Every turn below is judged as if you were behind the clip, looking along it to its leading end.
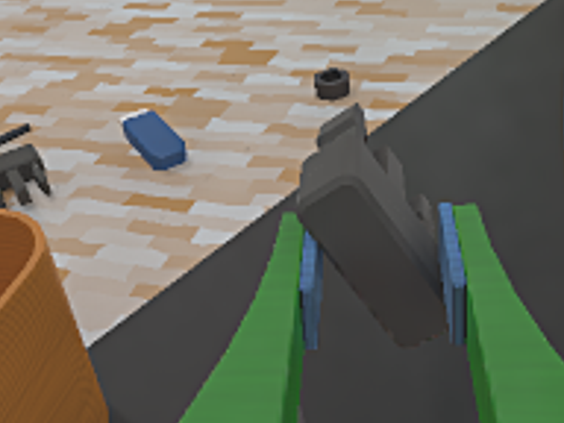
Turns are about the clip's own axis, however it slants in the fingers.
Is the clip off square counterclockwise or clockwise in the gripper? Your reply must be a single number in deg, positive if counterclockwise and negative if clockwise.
31
